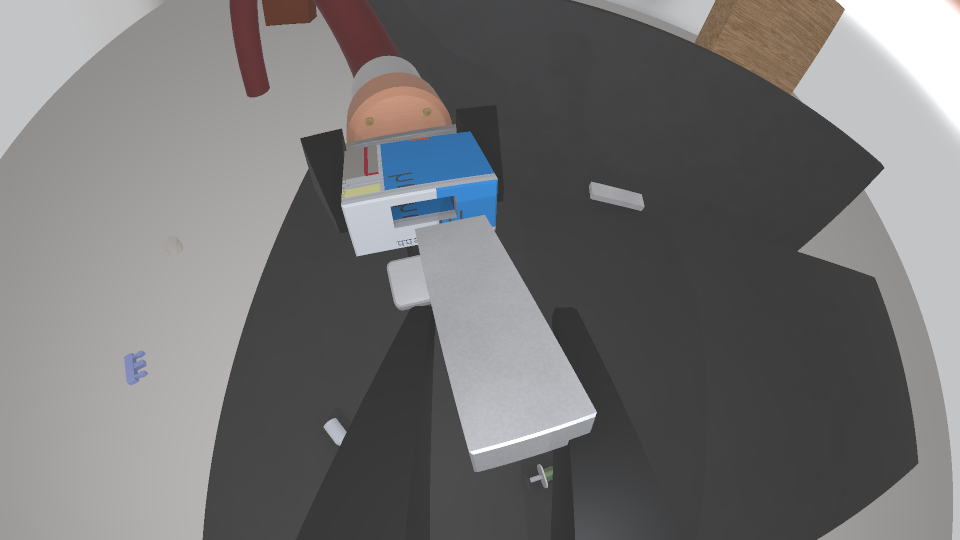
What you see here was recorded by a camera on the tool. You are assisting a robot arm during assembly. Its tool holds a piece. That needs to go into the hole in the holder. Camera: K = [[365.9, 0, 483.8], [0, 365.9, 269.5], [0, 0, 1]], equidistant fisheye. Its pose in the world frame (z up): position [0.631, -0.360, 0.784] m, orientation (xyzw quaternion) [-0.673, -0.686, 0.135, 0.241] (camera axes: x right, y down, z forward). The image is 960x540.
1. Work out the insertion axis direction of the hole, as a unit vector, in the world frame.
[-0.95, -0.22, -0.23]

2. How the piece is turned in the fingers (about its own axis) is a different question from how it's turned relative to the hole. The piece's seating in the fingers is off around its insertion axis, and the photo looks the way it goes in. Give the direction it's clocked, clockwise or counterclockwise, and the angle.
counterclockwise, 4°

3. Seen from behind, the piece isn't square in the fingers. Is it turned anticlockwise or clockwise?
anticlockwise

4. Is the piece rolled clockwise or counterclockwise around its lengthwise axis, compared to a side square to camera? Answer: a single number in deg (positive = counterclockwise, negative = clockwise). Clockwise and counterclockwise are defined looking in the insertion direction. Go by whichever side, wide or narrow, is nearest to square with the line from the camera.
-11

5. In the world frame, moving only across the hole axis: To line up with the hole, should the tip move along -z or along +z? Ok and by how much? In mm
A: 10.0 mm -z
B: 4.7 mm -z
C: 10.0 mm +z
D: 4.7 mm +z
B

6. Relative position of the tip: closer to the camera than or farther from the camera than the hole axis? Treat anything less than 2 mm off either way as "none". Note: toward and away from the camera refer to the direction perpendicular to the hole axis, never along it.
Closer

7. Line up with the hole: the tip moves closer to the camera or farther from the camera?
Farther

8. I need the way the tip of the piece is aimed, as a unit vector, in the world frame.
[-0.89, -0.18, -0.41]

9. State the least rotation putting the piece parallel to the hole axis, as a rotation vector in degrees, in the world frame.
[-3, 11, 1]

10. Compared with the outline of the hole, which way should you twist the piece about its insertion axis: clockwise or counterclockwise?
Twist it clockwise.

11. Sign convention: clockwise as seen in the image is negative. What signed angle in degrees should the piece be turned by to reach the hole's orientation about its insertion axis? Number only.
-2

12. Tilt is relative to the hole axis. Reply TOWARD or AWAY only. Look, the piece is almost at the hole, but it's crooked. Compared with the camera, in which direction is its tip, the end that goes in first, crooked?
AWAY

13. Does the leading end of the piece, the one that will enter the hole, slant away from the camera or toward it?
away
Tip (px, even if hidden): (451, 233)
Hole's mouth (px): (424, 211)
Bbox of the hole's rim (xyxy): [390, 195, 457, 228]
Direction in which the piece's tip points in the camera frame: [-0.26, -0.57, 0.78]
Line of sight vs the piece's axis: 31°
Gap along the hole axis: 20.8 mm
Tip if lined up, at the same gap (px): (433, 244)
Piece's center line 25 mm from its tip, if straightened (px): (467, 282)
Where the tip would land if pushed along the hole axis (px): (441, 200)
